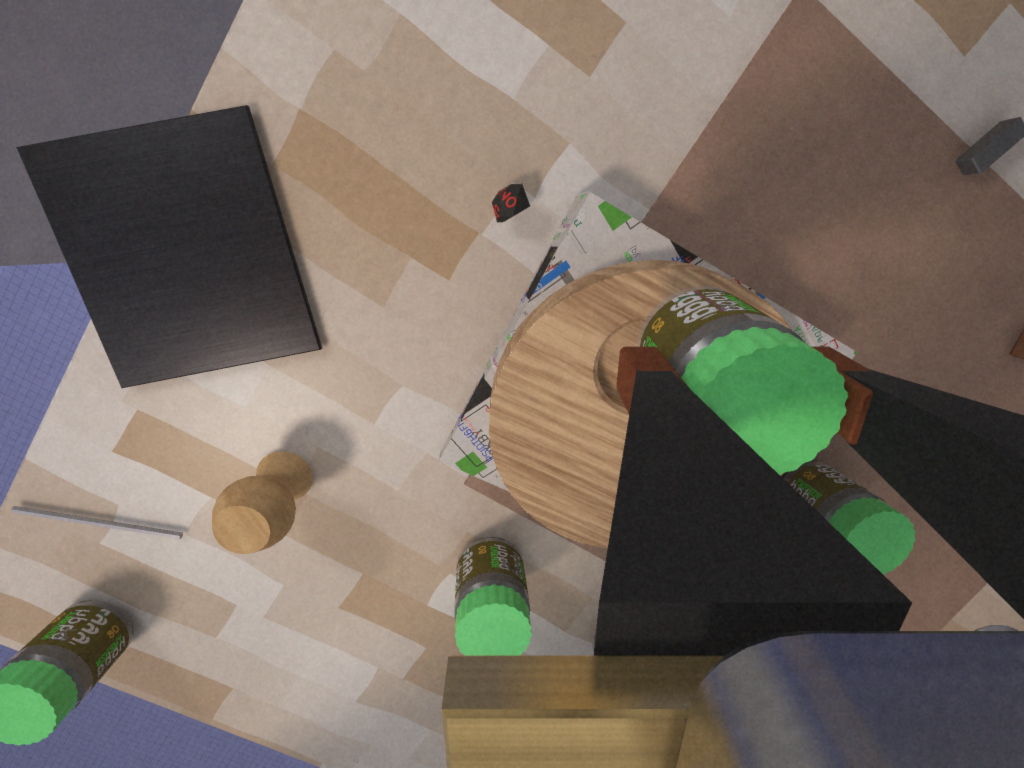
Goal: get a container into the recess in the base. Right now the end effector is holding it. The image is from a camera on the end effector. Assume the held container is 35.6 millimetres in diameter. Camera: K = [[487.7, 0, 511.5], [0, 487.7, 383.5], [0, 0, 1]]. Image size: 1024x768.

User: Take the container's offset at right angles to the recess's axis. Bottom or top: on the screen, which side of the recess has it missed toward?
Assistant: top

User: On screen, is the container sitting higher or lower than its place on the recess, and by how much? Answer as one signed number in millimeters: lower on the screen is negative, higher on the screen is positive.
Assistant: +24.4 mm

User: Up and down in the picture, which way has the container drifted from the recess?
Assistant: Up

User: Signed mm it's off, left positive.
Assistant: -1.9 mm

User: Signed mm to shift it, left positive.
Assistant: 1.9 mm

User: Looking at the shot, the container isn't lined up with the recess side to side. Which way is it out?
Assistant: Right
